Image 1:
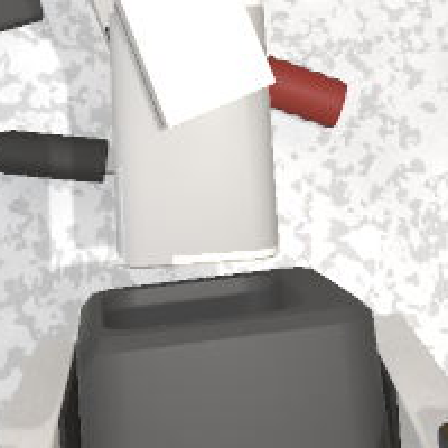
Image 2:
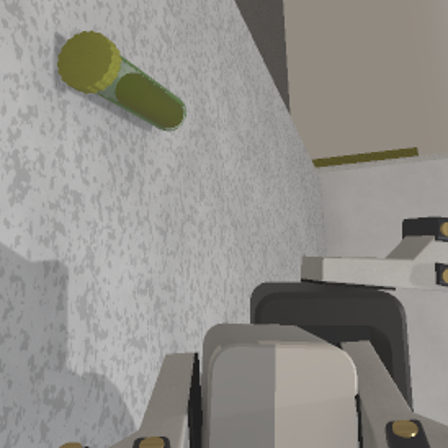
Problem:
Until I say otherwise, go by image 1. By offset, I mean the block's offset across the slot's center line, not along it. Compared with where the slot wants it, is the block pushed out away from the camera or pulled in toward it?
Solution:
Pushed out

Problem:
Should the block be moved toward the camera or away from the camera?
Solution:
toward the camera

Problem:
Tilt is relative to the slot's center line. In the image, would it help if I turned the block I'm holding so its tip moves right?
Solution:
Yes

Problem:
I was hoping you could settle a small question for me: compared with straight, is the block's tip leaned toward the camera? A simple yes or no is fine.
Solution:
No

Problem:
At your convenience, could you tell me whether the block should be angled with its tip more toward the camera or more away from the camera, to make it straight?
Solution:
Toward

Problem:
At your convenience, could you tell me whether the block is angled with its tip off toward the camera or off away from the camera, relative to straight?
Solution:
Away
